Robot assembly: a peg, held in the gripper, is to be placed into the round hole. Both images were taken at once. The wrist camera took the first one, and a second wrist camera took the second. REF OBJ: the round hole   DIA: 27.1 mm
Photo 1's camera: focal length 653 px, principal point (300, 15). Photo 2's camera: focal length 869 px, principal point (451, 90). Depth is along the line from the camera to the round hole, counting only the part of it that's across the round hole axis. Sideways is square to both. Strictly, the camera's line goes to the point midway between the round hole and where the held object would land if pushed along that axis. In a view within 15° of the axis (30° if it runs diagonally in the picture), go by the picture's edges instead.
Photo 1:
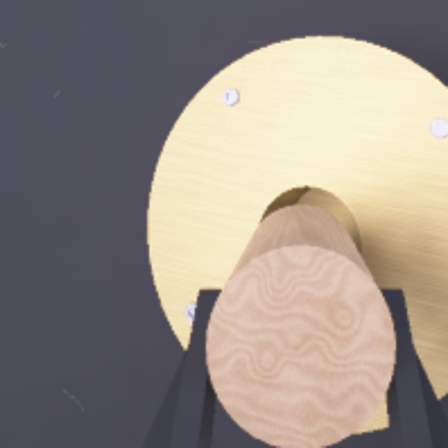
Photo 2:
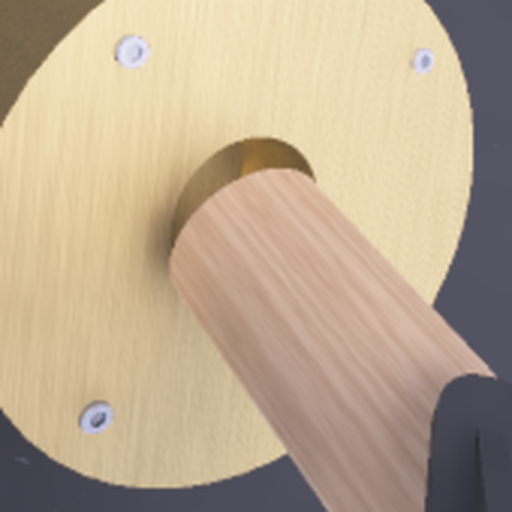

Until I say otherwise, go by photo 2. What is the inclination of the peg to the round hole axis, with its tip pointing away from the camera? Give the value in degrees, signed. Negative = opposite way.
-12
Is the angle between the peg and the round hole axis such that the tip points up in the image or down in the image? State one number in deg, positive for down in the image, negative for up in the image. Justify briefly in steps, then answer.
Tip at (249, 237)
30 mm back along its center line: (358, 373)
If it were straight, that would be at (369, 314)
The difference has a component of 57.3 px down in the image
At about 7.81 px/mm, that's 57.3 / 7.81 = 7.3 mm
Its back end leans asin(7.3 / 30) = 14° that way, so its tip points up in the image
Final answer: -14
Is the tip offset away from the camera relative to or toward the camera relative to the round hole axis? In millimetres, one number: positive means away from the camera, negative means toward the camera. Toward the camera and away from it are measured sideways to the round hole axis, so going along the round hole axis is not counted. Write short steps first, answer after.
Photo 2: tip at (249, 237), round hole at (249, 217)
Photo 1: tip at (300, 261), round hole at (307, 242)
Let g be the gap along the axis, d the offset away from photo 2's camera, and s the offset downward in photo 2
s ≈ 2.7 mm
In photo 2 it looks 1.8 mm out along the axis: 0.61 g + 0.79 d - 0.01 s = 1.8
In photo 1 it looks 3.0 mm out along the axis: 0.33 g - 0.85 d - 0.42 s = 3.0
Solving: g = 6.2 mm, d = -2.5 mm
Final answer: -2.5
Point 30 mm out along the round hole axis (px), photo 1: (262, 260)
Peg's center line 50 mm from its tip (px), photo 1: (300, 314)
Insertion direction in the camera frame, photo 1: [0.31, 0.20, 0.93]
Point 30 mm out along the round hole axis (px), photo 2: (362, 285)
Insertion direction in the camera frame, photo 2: [-0.69, -0.22, 0.69]
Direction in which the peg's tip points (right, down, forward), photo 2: [-0.63, -0.51, 0.58]
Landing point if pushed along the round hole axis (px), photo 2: (229, 224)
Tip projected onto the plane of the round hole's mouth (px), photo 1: (308, 257)
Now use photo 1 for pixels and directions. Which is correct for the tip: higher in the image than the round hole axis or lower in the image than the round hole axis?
Lower
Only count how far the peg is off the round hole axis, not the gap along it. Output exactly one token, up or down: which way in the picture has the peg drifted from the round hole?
down
